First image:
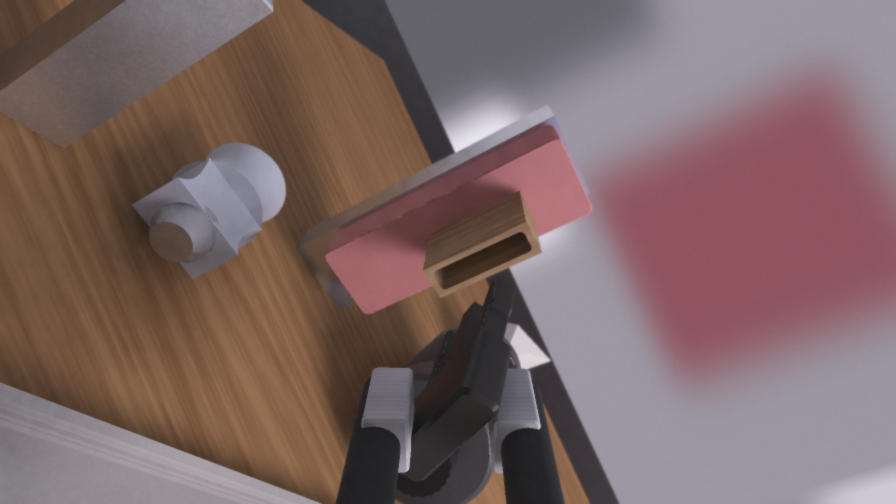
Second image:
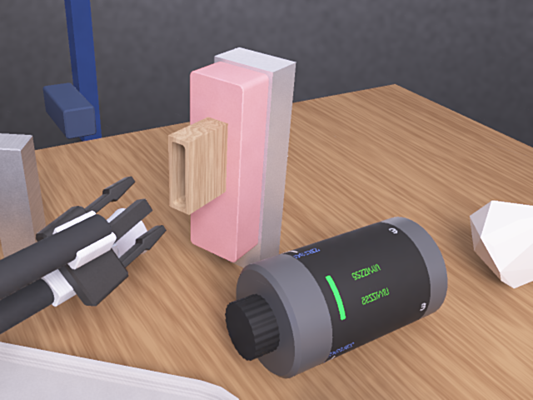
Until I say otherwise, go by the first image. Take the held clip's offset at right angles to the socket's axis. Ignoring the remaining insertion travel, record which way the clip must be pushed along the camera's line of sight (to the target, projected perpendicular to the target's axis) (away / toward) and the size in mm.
Toward, 3.5 mm
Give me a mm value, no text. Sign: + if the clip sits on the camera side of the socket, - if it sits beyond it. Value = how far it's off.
-3.5
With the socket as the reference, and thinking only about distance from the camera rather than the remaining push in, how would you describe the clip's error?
Further from the camera than the target
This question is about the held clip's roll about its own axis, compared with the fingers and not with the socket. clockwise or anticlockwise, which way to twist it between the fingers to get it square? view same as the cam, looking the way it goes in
anticlockwise
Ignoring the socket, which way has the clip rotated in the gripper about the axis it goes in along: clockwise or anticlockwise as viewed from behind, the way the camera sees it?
clockwise
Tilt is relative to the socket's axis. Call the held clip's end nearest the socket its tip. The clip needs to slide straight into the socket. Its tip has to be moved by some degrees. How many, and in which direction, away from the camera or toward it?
5.5 degrees, away from the camera.
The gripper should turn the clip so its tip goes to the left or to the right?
So the tip goes to the left.
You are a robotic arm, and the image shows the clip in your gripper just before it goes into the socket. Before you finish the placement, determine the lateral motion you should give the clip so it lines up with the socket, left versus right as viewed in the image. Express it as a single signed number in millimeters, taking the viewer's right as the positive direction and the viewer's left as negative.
+1.0 mm
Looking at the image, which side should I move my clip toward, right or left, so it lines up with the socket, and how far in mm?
Right, 1.0 mm
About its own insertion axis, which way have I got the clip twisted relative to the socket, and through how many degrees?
Counterclockwise, through 29.5 degrees.
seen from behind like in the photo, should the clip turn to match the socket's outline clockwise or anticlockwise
clockwise
